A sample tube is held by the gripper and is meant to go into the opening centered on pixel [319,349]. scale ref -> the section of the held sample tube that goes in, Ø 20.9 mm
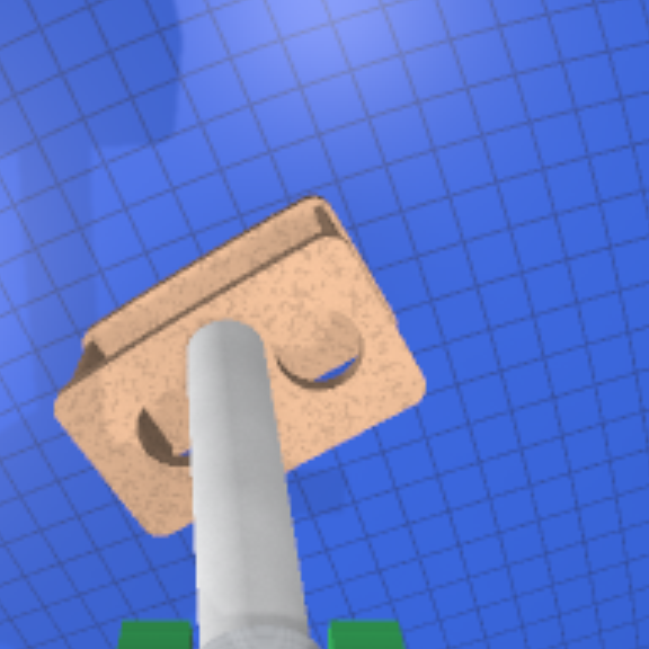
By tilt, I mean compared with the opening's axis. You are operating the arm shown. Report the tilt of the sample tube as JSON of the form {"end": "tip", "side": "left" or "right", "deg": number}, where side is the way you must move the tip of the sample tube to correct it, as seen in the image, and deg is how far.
{"end": "tip", "side": "right", "deg": 3}
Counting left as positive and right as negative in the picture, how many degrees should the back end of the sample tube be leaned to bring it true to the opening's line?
3°
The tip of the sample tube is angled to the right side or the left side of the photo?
It is angled to the left side.
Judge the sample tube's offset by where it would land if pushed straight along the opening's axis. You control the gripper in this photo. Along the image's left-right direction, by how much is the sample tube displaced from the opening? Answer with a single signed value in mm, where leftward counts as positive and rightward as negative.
+25 mm
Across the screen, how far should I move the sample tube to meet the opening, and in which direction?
25 mm to the right
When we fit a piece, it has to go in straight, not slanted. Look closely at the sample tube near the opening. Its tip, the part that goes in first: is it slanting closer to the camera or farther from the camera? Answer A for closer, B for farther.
A
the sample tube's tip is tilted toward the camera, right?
yes
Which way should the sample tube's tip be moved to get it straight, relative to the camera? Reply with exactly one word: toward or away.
away
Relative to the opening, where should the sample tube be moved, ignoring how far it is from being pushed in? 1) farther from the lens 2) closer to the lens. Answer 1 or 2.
1
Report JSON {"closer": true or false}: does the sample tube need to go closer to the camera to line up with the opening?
{"closer": false}
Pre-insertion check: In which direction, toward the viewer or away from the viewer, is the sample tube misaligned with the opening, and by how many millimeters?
Toward the viewer, 3 mm
